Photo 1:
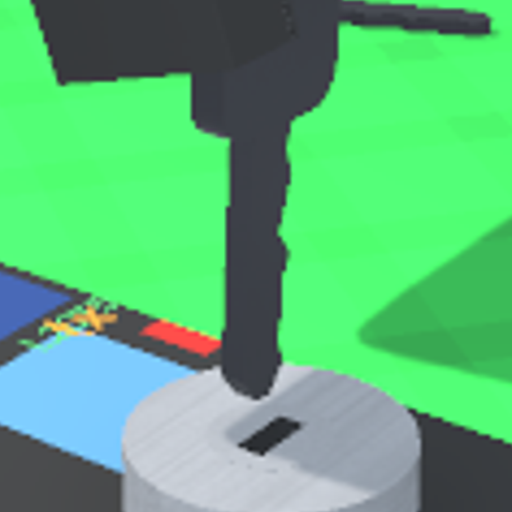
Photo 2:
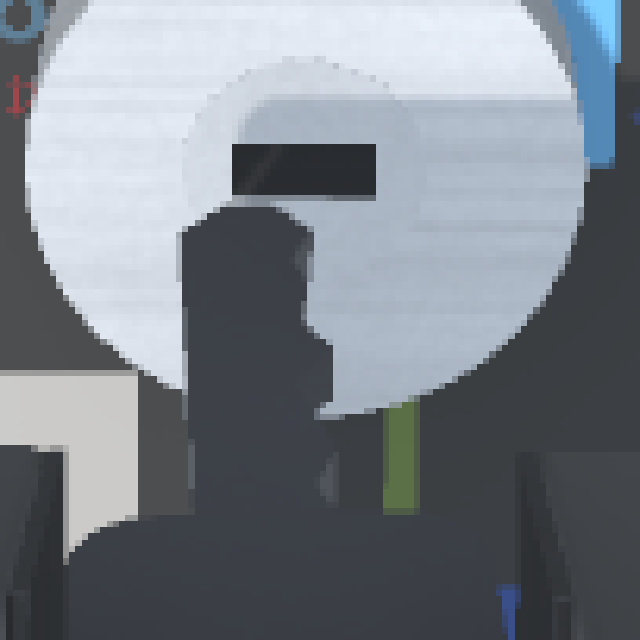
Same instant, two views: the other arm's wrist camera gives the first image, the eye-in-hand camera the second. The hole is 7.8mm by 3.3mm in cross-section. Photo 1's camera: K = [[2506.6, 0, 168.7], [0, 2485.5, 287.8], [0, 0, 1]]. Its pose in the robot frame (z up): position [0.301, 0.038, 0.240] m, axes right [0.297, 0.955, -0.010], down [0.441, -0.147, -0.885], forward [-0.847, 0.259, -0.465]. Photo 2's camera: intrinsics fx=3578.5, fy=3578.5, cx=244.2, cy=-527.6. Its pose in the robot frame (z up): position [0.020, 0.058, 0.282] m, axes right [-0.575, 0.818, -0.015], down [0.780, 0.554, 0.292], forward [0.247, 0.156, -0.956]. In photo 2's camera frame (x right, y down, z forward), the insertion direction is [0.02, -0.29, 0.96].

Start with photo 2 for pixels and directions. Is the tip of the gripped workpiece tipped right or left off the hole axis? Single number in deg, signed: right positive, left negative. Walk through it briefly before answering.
Tip at (248, 226)
30 mm back along its center line: (276, 560)
If it were straight, that would be at (238, 561)
The difference has a component of 37.4 px right
At about 22.62 px/mm, that's 37.4 / 22.62 = 1.7 mm
Its rear end leans asin(1.7 / 30) = 3° that way, so its tip points left
=> -3
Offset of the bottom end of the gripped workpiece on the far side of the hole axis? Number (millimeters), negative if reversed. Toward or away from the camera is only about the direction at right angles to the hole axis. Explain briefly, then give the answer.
Photo 2: tip at (248, 226), hole at (305, 171)
Photo 1: tip at (252, 393), hole at (270, 435)
Let g be the gap along the axis, d the offset away from photo 2's camera, and s the offset to the right in photo 2
s ≈ -3.0 mm
In photo 2 it looks 2.8 mm out along the axis: 0.47 g + 0.88 d + 0.01 s = 2.8
In photo 1 it looks 4.3 mm out along the axis: 0.86 g - 0.3 d + 0.42 s = 4.3
Solving: g = 6.4 mm, d = -0.2 mm
=> -0.2
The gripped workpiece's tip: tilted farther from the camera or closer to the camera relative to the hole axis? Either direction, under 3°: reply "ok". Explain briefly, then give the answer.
If it were straight, the gripped workpiece would be seen about 29° from end-on
It's seen about 29° from end-on
Its rear end leans 29 - 29 = 0°
=> ok
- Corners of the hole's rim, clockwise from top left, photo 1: (235, 446), (280, 415), (305, 425), (261, 456)
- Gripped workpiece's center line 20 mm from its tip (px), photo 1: (260, 210)
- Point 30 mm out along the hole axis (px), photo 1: (273, 170)
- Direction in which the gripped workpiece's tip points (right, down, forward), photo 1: [-0.02, 0.90, 0.42]
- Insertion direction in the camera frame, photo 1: [0.01, 0.89, 0.46]
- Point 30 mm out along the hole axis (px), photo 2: (305, 484)
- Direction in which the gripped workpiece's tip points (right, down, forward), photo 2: [-0.04, -0.29, 0.96]
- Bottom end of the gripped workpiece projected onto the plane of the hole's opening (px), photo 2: (250, 167)
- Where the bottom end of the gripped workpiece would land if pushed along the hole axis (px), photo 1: (252, 447)
